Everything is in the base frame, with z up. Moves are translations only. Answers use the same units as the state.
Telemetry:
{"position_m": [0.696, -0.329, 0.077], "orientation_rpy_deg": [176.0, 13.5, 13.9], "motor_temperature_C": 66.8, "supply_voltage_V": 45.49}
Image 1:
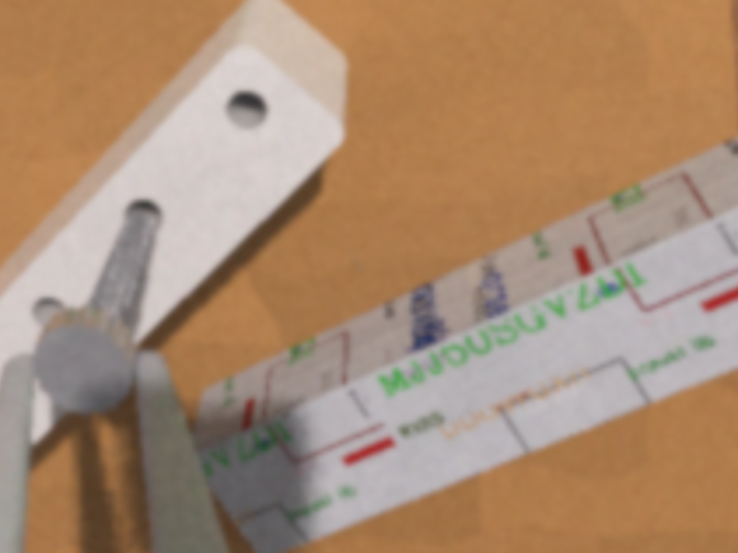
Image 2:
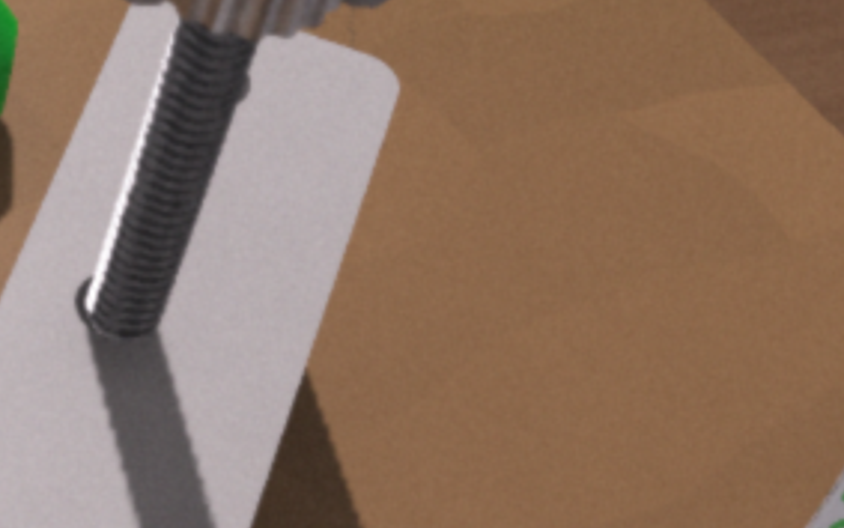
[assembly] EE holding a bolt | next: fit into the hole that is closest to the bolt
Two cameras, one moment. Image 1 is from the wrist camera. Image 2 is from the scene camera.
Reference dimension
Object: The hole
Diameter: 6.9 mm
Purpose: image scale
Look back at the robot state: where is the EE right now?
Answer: [0.696, -0.329, 0.077]
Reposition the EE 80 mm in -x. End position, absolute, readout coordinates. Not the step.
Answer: [0.616, -0.329, 0.077]
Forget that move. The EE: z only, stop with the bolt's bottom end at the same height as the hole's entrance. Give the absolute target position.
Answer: [0.696, -0.329, 0.076]
